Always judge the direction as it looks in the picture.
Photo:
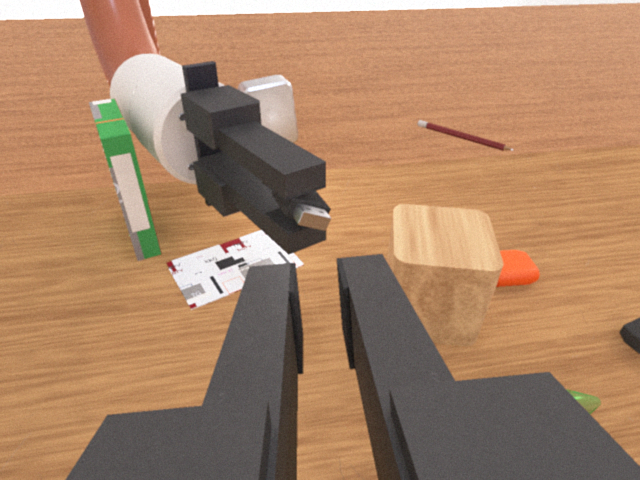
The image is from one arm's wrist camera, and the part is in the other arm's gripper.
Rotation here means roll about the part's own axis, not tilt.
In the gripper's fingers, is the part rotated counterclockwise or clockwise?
clockwise
